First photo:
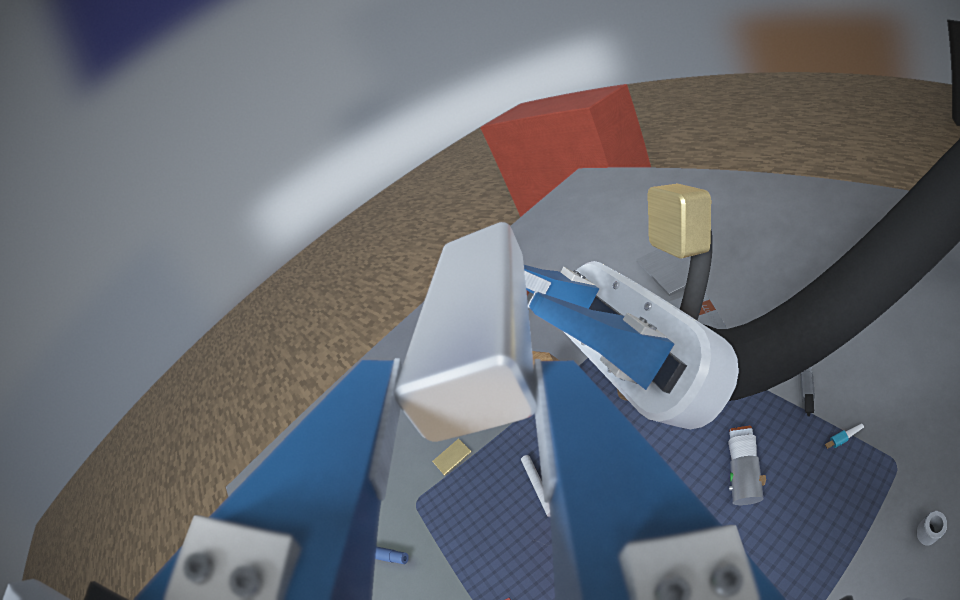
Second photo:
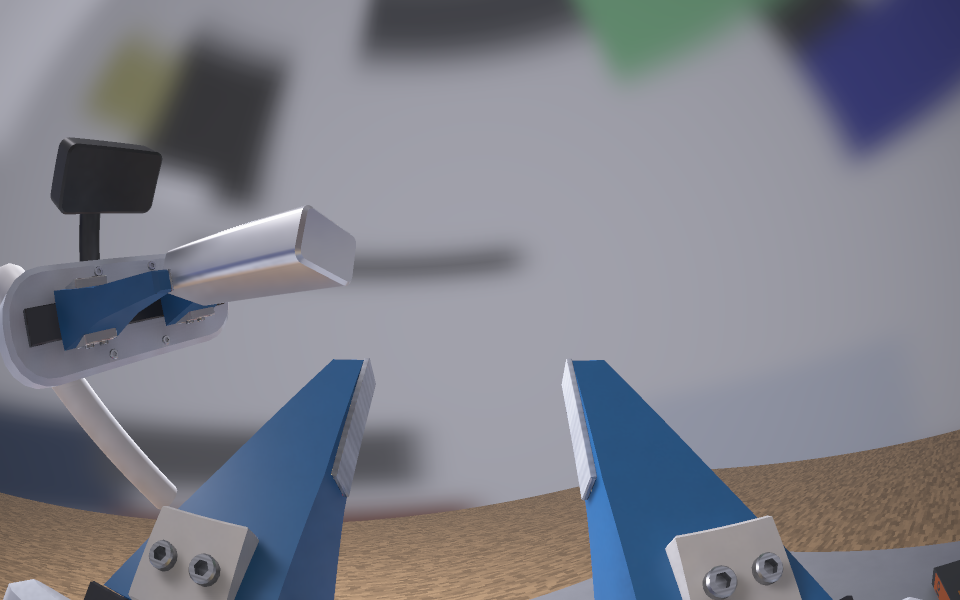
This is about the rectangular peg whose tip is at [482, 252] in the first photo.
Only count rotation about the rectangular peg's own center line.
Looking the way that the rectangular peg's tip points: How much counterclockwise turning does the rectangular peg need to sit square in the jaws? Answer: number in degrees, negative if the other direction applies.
-24

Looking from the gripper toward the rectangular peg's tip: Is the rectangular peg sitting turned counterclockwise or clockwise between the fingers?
Counterclockwise

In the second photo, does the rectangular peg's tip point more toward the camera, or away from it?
Toward

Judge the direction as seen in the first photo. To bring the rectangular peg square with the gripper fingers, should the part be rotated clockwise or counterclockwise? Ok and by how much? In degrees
Clockwise, 24 degrees
